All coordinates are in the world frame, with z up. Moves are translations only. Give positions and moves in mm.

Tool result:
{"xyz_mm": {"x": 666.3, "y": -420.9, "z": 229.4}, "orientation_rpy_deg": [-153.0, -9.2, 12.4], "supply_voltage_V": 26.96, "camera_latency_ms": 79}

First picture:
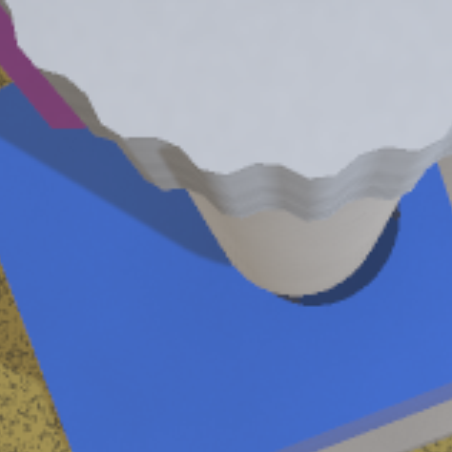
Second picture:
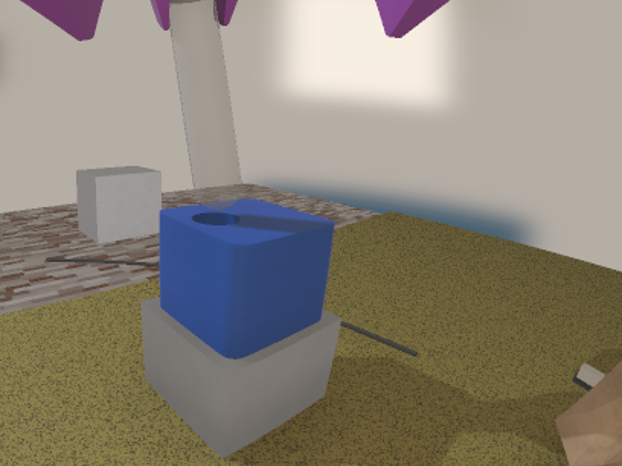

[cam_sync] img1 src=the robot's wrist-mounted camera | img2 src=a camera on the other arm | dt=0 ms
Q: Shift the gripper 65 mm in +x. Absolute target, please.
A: {"x": 731.3, "y": -420.9, "z": 229.4}
